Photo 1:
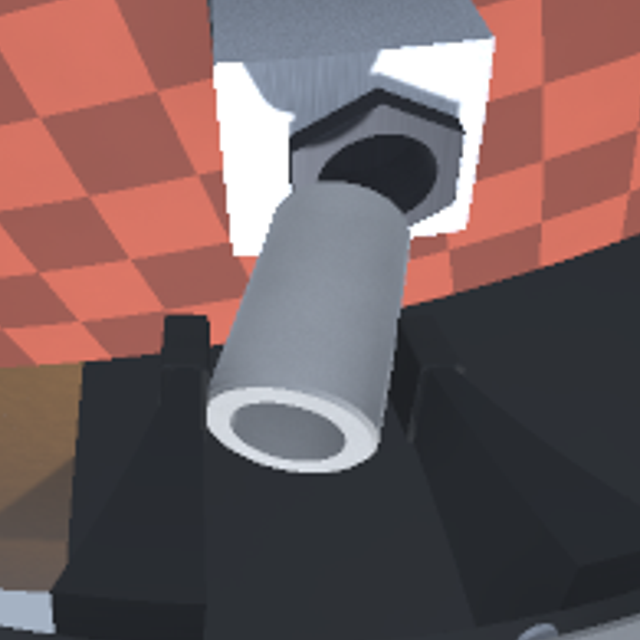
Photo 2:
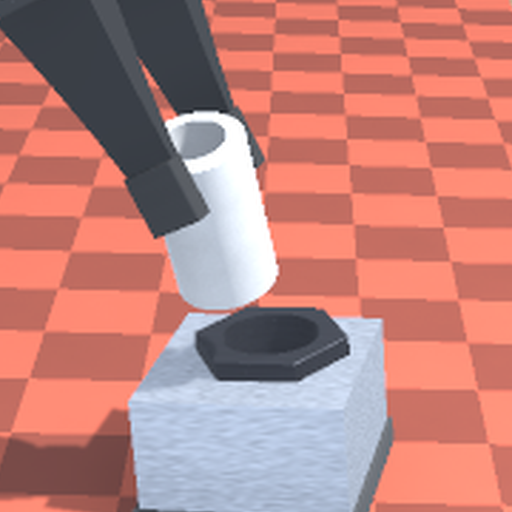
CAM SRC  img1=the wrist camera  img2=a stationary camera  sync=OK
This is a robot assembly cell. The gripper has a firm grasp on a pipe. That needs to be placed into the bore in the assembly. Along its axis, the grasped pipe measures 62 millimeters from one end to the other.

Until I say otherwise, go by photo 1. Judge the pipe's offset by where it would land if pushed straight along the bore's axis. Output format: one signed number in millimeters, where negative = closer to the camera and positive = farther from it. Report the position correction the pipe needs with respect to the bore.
13.3

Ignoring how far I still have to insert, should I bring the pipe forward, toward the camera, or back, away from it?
I should bring it back.

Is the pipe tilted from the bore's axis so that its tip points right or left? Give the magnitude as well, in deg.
right, 17°

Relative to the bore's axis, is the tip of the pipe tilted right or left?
right

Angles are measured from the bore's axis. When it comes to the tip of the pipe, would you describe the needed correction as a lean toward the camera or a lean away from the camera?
Toward

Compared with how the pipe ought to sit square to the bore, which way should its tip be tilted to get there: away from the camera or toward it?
Toward it
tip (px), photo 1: (340, 234)
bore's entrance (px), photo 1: (377, 181)
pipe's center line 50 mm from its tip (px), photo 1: (300, 388)
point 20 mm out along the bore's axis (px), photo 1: (390, 228)
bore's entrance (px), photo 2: (270, 333)
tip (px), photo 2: (227, 277)
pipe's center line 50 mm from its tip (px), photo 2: (199, 168)
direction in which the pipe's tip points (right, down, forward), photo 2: [0.16, 0.79, 0.58]
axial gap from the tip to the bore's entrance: 29.6 mm
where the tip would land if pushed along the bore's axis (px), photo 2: (233, 350)
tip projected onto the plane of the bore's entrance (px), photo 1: (325, 162)
